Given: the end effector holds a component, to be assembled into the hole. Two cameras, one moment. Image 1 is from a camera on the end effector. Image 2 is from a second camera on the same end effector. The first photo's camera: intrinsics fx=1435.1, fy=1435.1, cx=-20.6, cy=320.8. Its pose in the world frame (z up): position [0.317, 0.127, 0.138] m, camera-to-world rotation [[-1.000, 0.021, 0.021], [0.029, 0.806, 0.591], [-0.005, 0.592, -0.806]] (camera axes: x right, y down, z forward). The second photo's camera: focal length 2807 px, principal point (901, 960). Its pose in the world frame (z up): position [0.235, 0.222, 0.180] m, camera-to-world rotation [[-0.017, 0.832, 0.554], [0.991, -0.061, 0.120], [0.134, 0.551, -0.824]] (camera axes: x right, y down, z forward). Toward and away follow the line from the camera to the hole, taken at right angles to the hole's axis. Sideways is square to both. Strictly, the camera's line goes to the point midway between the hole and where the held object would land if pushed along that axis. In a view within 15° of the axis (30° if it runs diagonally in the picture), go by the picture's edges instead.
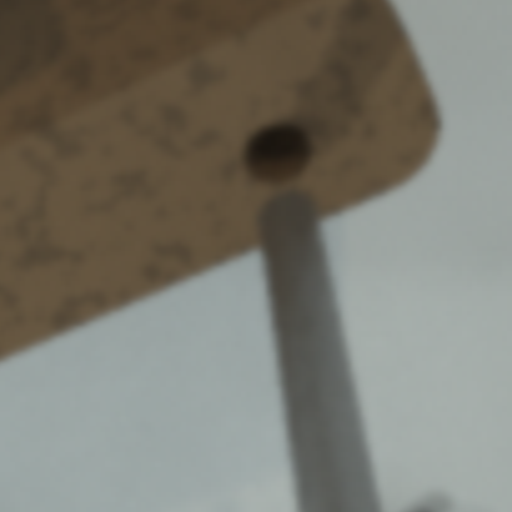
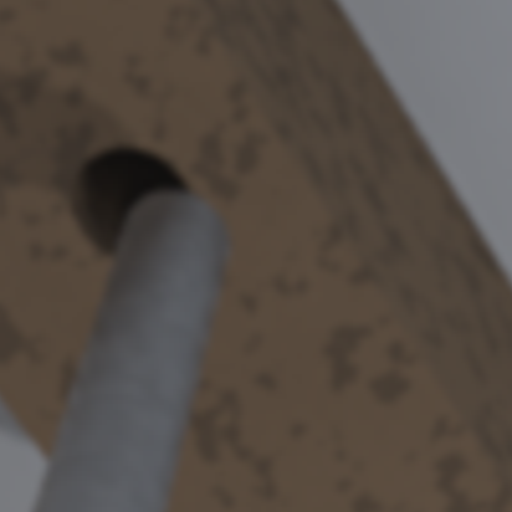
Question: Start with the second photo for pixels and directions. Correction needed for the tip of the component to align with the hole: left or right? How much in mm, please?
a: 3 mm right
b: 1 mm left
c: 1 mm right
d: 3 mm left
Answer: d

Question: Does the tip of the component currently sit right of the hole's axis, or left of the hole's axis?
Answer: right

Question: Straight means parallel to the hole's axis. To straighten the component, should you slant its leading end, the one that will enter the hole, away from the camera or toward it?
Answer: away

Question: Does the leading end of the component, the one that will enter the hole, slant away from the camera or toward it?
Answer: toward

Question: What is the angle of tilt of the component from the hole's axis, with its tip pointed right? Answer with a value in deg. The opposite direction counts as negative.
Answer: +1

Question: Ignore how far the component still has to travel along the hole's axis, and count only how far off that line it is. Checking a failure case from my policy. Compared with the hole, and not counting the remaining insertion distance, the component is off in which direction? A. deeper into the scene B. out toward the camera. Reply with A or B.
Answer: B

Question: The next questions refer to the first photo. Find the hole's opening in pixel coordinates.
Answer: (277, 153)

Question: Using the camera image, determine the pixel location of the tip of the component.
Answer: (287, 214)

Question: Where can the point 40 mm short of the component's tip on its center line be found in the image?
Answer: (333, 475)

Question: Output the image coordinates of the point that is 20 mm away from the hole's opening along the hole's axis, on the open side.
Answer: (313, 265)

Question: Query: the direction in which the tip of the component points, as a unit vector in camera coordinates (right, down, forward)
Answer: [0.09, -0.55, 0.83]

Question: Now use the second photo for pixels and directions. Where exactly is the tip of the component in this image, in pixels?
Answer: (178, 235)

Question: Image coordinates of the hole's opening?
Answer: (132, 205)

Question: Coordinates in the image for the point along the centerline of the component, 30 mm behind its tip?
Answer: (105, 493)

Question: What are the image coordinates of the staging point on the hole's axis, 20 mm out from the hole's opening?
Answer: (97, 328)

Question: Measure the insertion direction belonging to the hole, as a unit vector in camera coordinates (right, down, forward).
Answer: [-0.13, -0.55, 0.82]

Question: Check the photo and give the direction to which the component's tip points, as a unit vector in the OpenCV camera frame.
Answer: [-0.08, -0.62, 0.78]

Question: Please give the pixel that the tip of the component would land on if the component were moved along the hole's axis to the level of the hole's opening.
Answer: (187, 199)

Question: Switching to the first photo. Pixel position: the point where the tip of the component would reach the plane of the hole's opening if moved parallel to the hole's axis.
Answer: (276, 181)

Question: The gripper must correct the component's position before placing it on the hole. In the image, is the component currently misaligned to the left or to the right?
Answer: To the left

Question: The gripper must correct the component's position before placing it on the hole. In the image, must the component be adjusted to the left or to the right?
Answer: To the right
